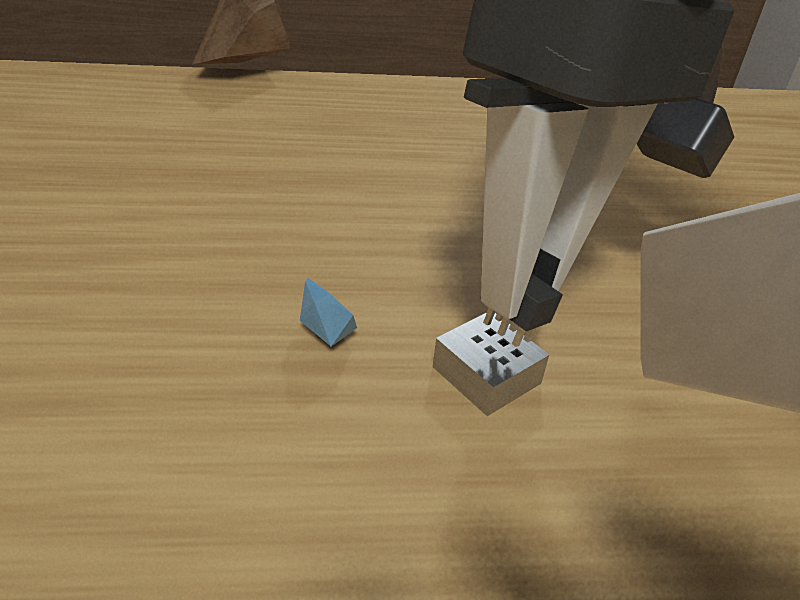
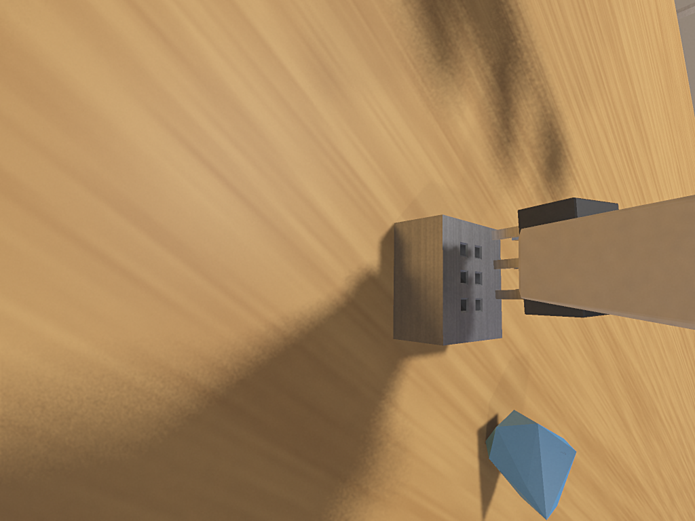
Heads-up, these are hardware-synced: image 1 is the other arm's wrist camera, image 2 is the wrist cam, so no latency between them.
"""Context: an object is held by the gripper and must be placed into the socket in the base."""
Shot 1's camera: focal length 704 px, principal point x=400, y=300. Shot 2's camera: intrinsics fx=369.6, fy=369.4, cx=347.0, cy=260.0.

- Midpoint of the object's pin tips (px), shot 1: x=506, y=331
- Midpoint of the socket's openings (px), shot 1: x=496, y=346
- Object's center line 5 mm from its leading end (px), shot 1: x=510, y=322
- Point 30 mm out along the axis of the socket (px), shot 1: x=508, y=291
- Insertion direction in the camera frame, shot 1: [-0.07, 0.77, 0.63]
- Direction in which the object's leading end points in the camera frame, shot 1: [-0.25, 0.83, 0.49]
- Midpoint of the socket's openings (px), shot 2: x=471, y=278
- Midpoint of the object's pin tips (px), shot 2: x=506, y=264
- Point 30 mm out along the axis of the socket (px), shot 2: x=588, y=275
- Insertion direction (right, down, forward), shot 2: [-0.66, 0.06, 0.75]
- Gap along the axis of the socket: 10.6 mm
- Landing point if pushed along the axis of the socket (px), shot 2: x=471, y=266
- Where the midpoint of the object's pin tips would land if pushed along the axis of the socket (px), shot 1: x=502, y=350

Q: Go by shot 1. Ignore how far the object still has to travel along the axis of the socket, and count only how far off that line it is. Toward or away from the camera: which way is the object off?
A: Toward the camera

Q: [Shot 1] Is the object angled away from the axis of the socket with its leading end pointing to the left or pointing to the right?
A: Left

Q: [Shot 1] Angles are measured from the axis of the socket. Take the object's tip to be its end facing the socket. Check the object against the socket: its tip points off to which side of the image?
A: Left

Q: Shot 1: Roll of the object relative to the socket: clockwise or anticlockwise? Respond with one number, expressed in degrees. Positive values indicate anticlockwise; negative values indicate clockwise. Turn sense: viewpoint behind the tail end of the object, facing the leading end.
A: +3

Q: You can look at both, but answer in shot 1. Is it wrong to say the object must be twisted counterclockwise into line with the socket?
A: Yes

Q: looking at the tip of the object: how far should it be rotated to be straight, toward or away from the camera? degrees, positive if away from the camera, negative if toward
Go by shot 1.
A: +11°

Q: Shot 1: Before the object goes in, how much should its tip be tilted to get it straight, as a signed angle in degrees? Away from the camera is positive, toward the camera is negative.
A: +11°

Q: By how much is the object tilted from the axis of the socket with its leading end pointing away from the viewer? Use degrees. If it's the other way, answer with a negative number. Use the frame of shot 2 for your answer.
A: +14

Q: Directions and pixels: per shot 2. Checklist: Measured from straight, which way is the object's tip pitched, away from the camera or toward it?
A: The tip is pitched 14° away from the camera.
